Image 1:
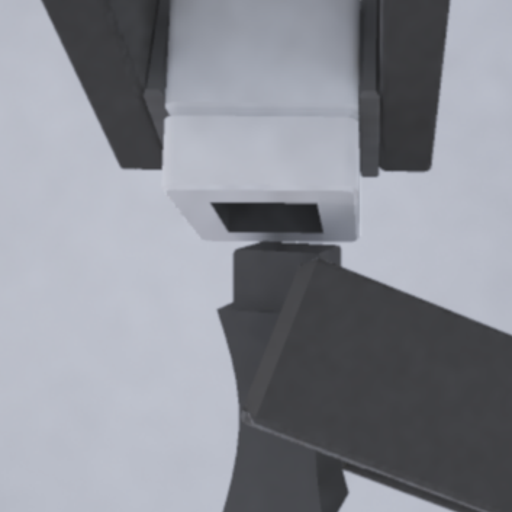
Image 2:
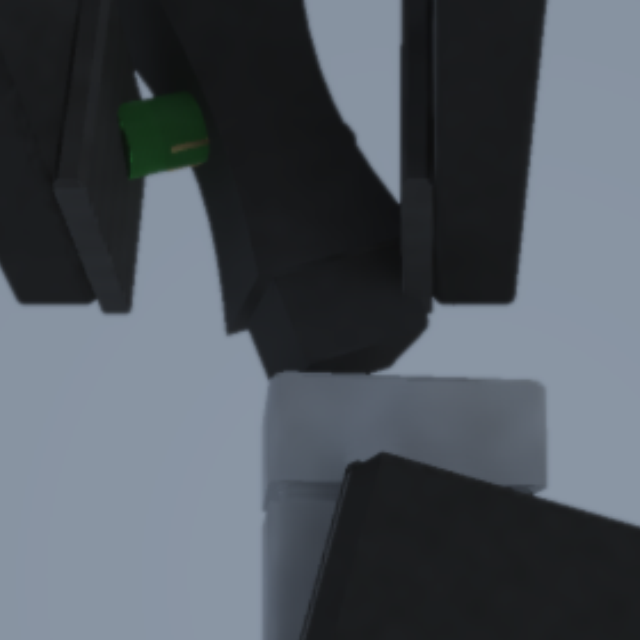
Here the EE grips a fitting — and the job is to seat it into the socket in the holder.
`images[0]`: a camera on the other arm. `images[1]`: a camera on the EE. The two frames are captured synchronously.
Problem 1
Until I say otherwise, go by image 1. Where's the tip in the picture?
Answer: (289, 246)

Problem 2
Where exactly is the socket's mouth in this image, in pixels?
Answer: (270, 218)

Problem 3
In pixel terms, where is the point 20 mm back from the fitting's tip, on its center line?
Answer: (288, 410)

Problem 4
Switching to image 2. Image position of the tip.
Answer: (352, 366)

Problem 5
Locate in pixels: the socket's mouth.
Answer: (394, 402)

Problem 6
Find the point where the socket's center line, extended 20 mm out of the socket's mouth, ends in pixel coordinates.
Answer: (394, 152)

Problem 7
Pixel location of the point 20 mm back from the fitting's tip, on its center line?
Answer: (256, 125)

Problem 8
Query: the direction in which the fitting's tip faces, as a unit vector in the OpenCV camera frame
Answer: [0.37, 0.93, -0.02]

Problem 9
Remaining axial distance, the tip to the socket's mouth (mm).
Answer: 2 mm

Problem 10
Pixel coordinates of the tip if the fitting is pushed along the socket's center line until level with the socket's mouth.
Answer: (352, 396)

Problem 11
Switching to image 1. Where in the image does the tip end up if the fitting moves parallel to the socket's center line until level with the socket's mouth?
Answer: (290, 227)

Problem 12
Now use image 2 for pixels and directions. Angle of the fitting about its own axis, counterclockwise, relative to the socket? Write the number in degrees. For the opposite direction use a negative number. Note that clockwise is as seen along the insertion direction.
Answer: 11

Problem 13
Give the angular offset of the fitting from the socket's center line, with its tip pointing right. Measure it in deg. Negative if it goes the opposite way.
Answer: 22

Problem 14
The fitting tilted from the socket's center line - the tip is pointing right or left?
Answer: right

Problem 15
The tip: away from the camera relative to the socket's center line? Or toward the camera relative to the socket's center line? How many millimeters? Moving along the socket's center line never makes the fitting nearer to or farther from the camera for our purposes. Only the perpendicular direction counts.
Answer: 2 mm toward

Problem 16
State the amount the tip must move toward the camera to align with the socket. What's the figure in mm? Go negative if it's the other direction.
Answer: -2

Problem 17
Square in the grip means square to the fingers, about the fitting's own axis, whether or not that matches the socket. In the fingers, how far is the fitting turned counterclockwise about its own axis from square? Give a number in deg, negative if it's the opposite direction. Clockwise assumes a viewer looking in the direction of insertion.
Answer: 20

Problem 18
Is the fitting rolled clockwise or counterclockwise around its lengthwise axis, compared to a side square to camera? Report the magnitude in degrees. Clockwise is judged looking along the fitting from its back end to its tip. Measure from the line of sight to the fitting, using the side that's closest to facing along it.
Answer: 21° counterclockwise

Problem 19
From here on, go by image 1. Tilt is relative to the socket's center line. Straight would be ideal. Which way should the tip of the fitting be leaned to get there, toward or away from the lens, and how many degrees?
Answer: Away from the lens, 22°

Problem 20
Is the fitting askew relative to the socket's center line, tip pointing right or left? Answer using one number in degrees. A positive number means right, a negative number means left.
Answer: -1
